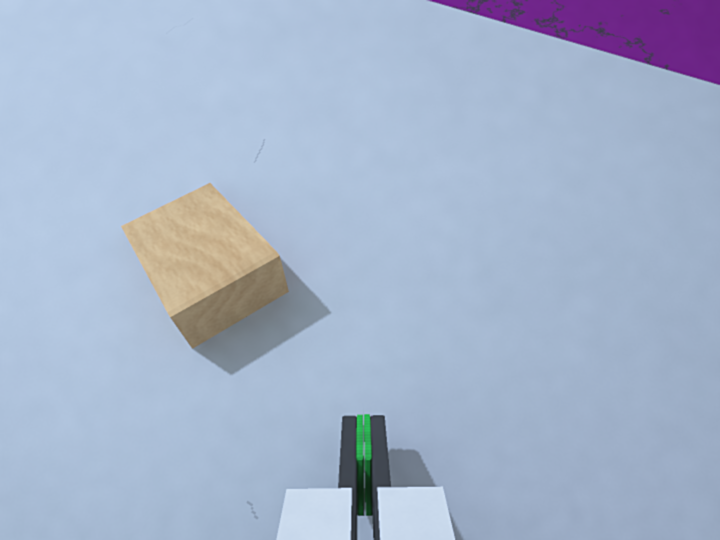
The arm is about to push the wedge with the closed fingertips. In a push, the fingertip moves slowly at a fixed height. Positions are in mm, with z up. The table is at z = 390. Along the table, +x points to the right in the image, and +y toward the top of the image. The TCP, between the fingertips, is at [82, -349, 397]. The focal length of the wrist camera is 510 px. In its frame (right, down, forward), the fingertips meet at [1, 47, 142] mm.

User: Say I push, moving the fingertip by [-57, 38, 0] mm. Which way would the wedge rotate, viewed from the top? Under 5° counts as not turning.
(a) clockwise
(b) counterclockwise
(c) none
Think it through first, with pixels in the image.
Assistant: The push goes from [363, 440] to [184, 318].
In the image, it goes mostly left.
The center of mass is at [206, 262].
The push's line passes below the center of mass.
Pushing left, below the center of mass, turns it clockwise.
Answer: a
